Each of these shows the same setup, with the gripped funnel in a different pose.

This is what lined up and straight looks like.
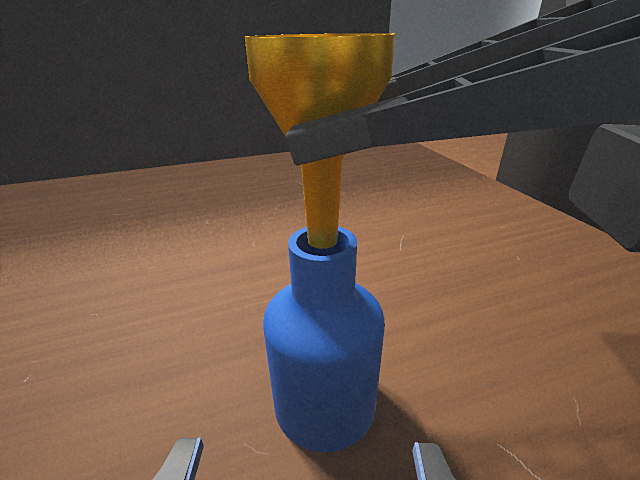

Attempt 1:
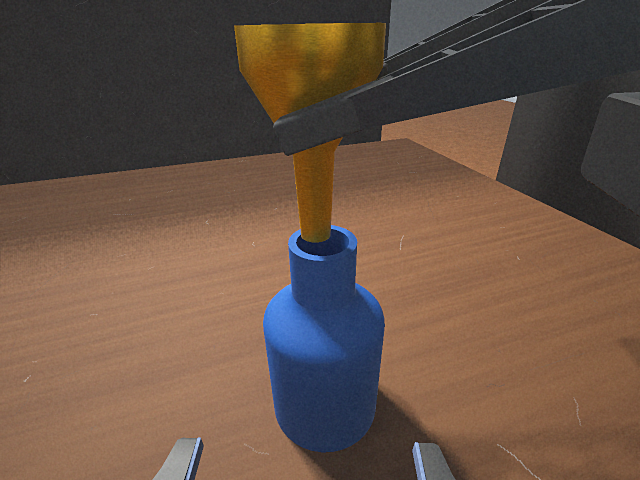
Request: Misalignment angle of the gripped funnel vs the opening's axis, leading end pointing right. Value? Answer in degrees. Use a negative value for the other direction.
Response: 0

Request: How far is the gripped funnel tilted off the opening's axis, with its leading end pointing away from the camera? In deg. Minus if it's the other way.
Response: 0
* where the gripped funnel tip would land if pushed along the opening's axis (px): x=315, y=240
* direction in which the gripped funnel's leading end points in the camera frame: [0.02, 0.86, 0.52]

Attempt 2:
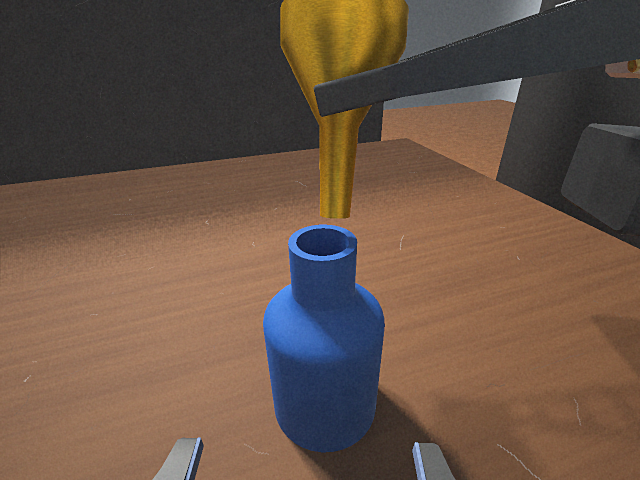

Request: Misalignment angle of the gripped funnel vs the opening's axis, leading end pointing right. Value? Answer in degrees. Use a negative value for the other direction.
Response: -2

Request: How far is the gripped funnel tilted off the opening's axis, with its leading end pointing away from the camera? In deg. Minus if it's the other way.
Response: -17
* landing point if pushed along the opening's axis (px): x=334, y=236
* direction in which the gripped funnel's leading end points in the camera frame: [-0.03, 0.97, 0.24]

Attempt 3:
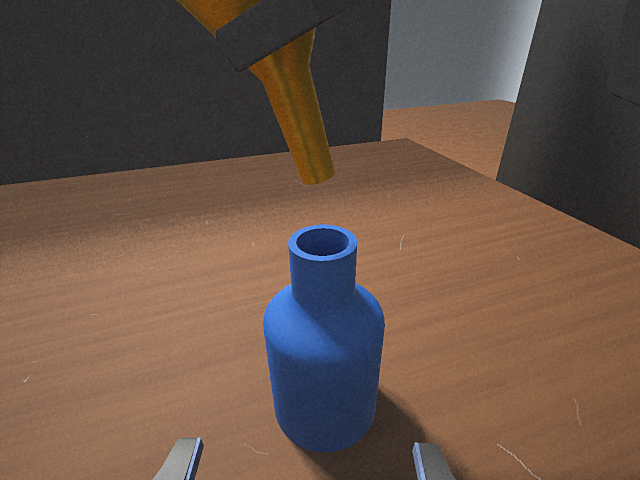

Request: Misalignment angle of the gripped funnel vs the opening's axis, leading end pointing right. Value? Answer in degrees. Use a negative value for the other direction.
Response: 16

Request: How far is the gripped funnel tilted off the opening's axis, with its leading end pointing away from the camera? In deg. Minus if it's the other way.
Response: 1
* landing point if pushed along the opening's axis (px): x=319, y=248
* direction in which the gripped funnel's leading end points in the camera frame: [0.29, 0.81, 0.52]

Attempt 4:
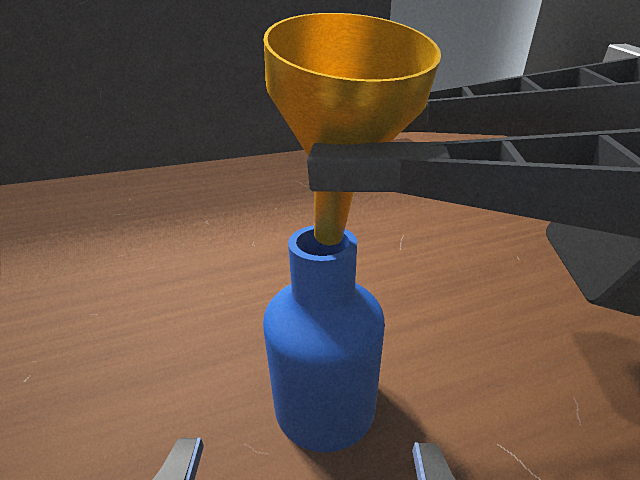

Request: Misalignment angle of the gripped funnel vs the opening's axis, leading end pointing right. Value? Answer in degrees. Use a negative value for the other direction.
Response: -5

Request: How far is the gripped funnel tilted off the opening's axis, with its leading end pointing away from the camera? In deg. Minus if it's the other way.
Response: 17
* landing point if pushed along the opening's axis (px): x=328, y=239
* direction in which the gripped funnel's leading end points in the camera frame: [-0.06, 0.66, 0.75]

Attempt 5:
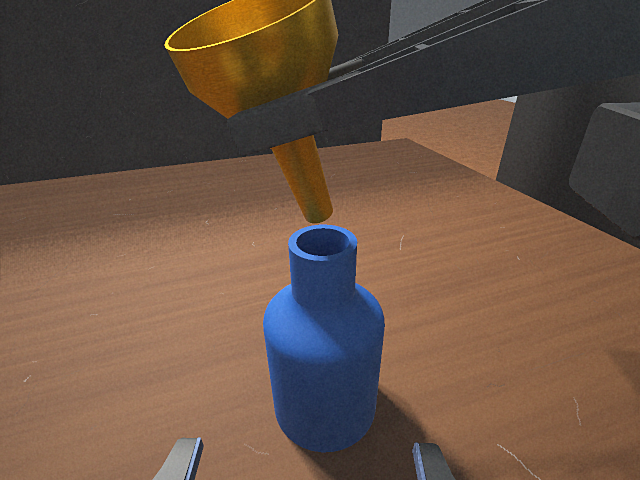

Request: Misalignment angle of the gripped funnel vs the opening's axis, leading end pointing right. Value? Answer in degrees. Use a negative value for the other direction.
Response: 14

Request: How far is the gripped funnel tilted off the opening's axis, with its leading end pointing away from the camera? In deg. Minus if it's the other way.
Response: 15
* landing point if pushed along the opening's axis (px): x=319, y=235
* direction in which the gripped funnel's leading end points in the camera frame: [0.26, 0.66, 0.70]

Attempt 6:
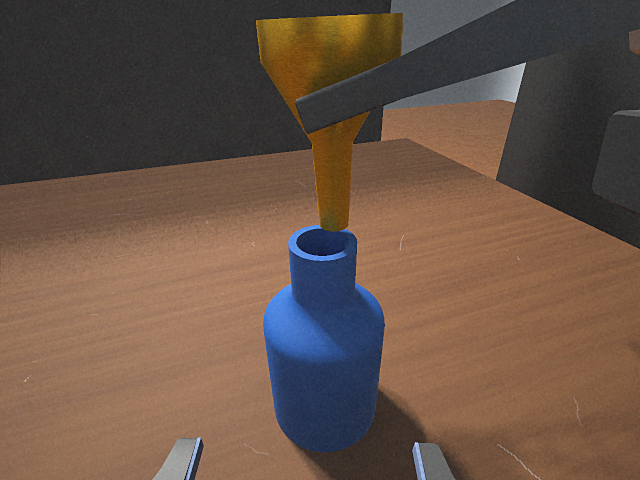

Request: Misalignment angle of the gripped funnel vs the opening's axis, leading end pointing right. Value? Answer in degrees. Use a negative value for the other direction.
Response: 1

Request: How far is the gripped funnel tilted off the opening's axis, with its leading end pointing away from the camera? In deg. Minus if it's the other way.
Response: 1
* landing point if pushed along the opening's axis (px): x=334, y=234
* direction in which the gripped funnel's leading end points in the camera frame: [0.04, 0.85, 0.53]

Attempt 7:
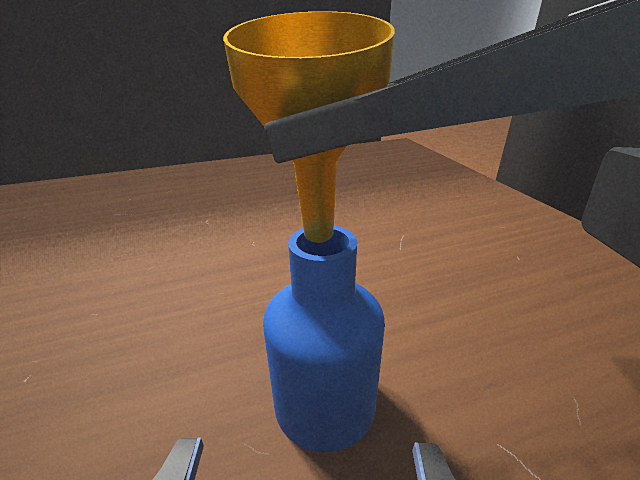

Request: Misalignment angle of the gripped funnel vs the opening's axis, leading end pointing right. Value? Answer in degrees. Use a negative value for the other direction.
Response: 1

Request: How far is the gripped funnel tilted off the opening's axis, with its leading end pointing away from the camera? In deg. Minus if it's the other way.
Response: 13
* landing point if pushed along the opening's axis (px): x=318, y=239
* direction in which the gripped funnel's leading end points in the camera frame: [0.03, 0.72, 0.70]
